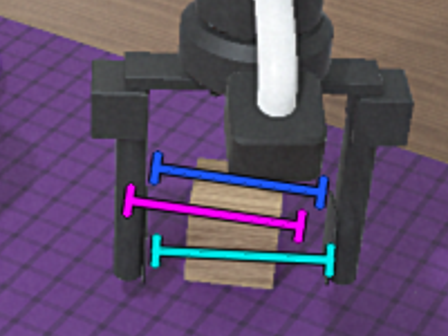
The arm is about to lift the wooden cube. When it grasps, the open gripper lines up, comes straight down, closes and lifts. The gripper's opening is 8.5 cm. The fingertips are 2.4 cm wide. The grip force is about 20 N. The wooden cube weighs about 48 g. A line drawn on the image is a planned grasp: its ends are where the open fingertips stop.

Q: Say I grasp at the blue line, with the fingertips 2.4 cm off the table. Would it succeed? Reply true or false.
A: false
